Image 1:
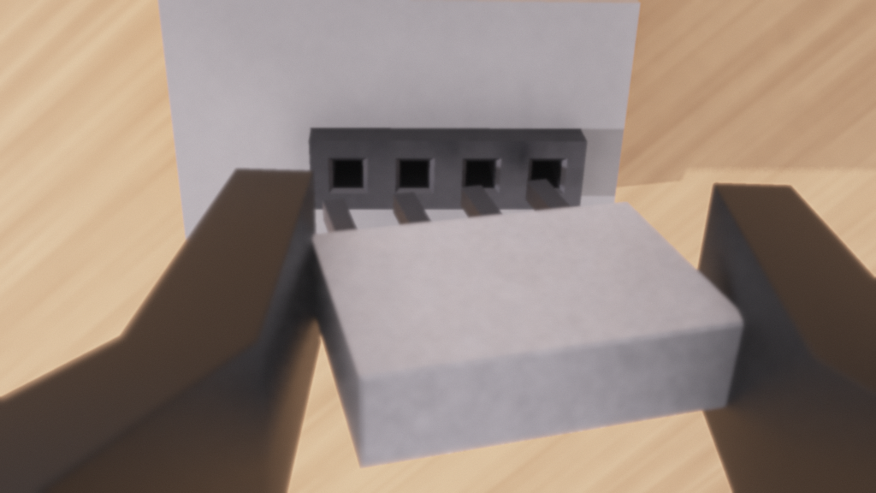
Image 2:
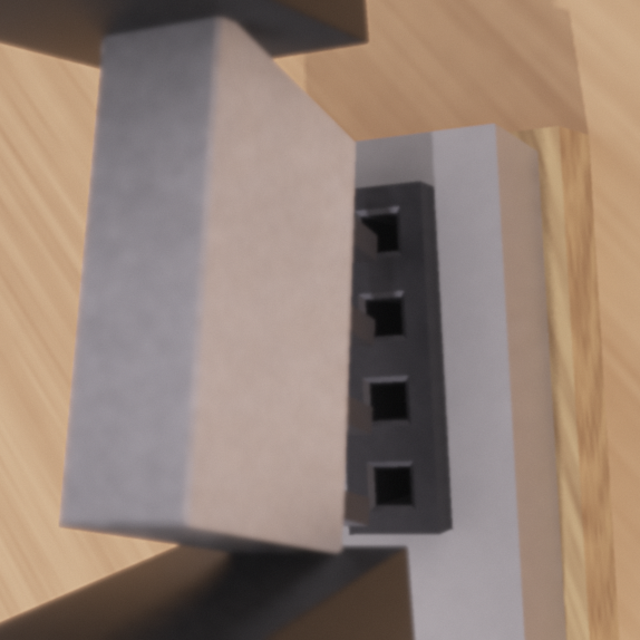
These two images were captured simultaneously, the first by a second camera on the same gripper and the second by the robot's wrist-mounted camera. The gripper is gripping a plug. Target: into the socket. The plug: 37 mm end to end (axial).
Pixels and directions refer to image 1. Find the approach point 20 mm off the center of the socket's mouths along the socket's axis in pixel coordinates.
[460, 257]
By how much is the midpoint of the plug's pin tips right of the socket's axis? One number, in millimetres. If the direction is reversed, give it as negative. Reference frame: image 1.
-1.6
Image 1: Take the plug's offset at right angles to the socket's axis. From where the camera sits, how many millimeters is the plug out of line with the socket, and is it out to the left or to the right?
1.6 mm, to the left
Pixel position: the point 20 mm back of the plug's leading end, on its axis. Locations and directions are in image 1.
[493, 287]
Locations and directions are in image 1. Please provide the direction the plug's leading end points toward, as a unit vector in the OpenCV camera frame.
[-0.27, -0.47, 0.84]
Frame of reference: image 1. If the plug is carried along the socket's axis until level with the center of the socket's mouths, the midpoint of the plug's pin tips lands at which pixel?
[434, 176]
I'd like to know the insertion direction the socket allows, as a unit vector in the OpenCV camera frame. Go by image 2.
[0.37, 0.03, 0.93]
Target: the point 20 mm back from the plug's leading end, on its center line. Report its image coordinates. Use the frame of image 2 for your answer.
[262, 324]
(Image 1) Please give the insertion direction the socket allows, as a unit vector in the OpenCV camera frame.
[-0.06, -0.48, 0.88]
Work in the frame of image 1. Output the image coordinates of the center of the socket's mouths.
[448, 176]
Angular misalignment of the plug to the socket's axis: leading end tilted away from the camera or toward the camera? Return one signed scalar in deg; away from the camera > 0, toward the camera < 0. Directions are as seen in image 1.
-2
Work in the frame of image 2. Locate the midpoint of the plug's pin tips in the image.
[360, 377]
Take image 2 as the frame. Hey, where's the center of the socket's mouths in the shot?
[384, 359]
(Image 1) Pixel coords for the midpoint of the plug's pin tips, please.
[437, 199]
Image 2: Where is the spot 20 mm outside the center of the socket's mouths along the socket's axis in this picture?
[295, 359]
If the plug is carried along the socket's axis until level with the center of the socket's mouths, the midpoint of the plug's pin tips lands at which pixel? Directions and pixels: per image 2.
[385, 376]
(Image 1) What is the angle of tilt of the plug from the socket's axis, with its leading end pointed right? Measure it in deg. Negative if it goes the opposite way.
-12
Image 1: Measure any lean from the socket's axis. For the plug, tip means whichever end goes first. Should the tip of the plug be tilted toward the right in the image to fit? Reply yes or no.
yes
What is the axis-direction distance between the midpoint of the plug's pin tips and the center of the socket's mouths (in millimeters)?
6.4
